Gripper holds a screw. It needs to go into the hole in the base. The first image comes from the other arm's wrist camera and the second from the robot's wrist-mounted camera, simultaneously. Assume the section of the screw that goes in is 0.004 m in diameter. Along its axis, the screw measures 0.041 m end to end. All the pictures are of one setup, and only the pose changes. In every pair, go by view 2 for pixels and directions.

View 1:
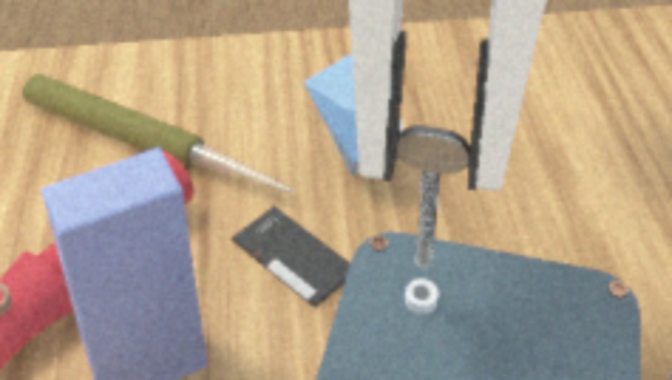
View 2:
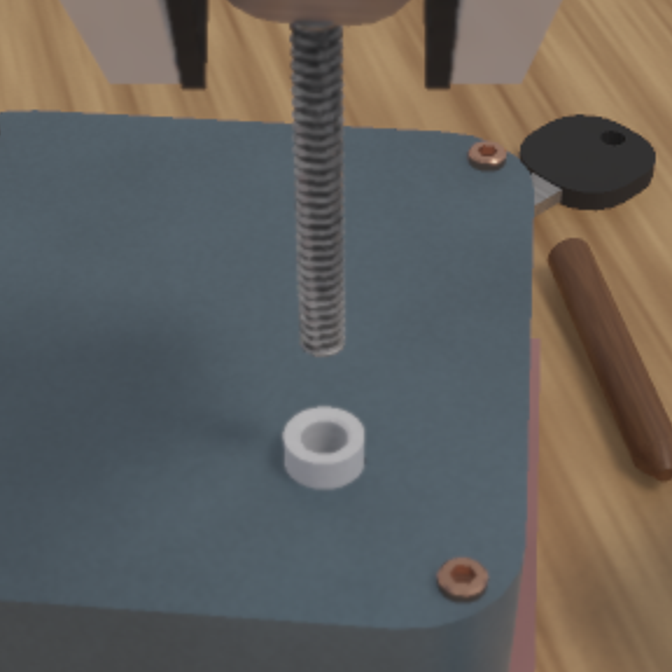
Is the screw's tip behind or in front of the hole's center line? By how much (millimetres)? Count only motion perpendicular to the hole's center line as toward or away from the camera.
0 mm
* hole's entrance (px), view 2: (324, 435)
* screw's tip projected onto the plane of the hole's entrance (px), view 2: (324, 435)
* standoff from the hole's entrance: 11 mm

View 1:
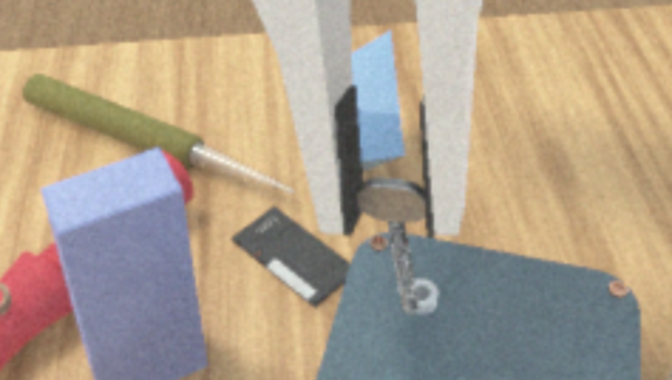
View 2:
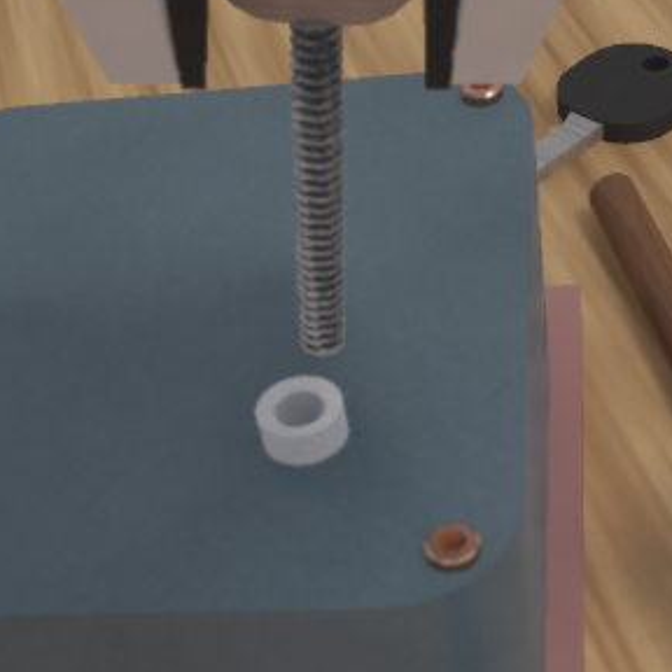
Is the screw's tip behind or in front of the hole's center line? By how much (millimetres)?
6 mm behind
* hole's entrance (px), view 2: (298, 406)
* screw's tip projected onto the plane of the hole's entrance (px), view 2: (325, 356)
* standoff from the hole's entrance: 1 mm

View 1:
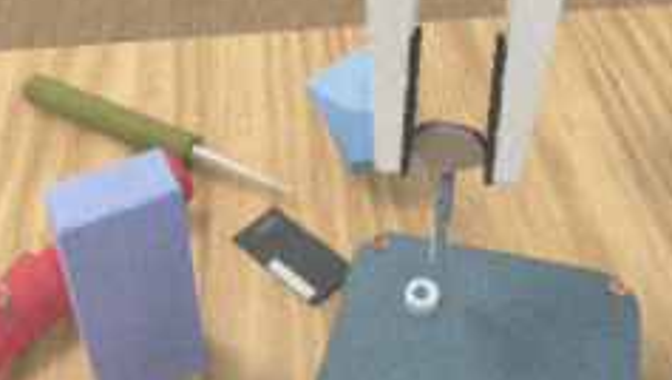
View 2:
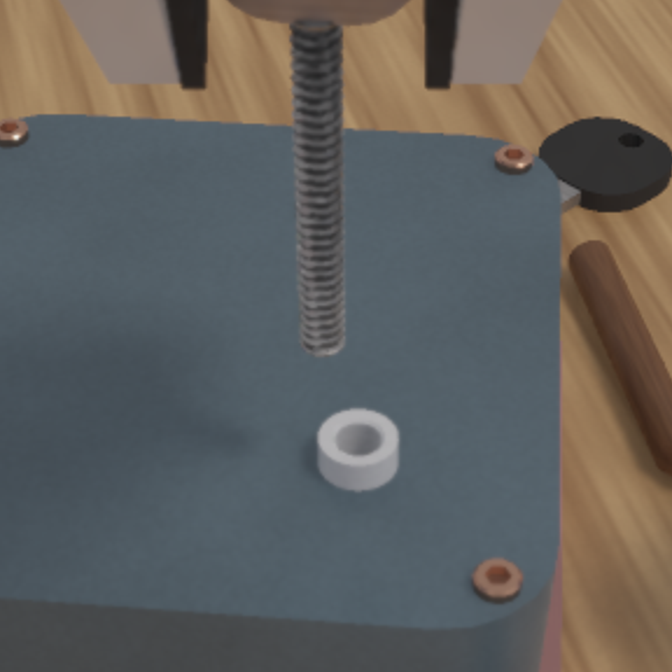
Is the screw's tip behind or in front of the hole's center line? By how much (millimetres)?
1 mm in front
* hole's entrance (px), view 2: (358, 437)
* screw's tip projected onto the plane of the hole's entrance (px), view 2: (324, 442)
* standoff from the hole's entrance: 12 mm

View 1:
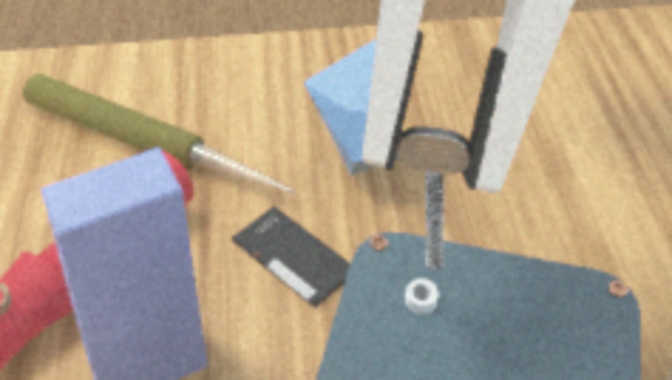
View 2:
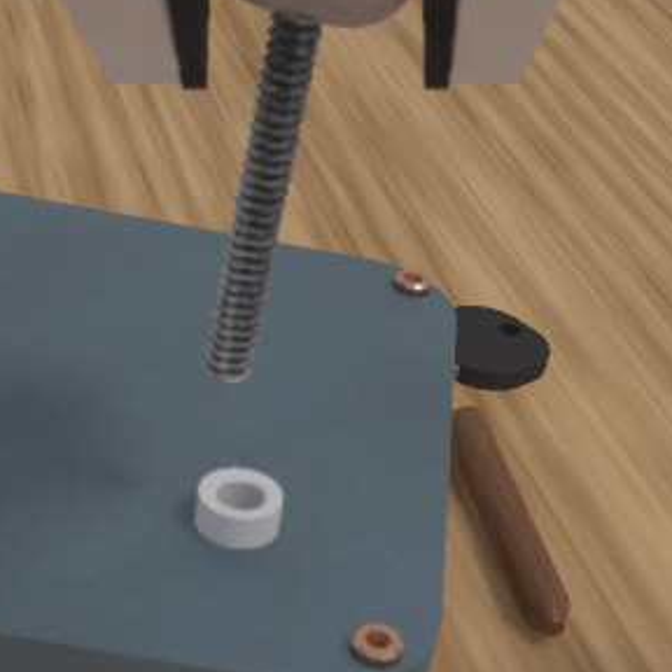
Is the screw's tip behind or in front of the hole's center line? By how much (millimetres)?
1 mm behind
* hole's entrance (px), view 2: (241, 493)
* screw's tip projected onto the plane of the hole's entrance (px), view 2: (212, 484)
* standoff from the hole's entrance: 12 mm

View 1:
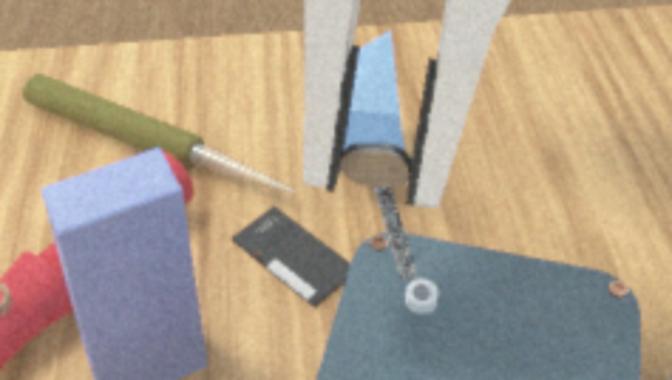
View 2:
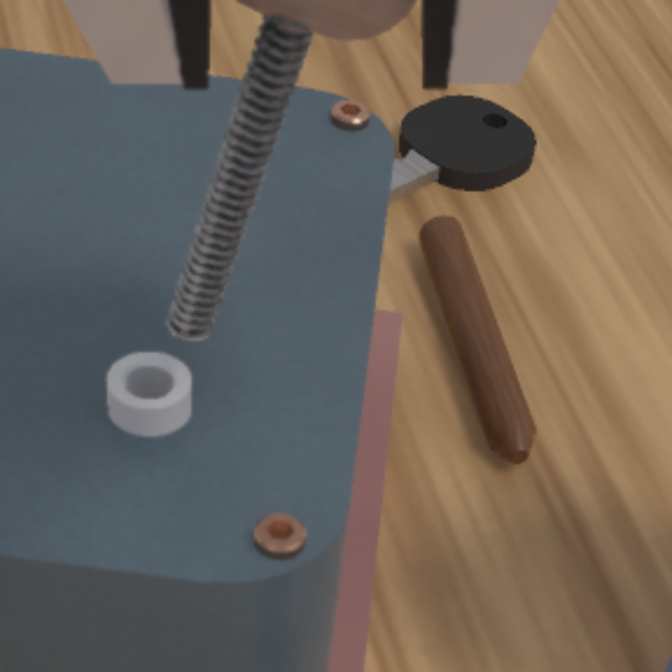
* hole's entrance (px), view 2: (149, 379)
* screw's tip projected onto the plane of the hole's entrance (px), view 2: (187, 380)
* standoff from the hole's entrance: 6 mm
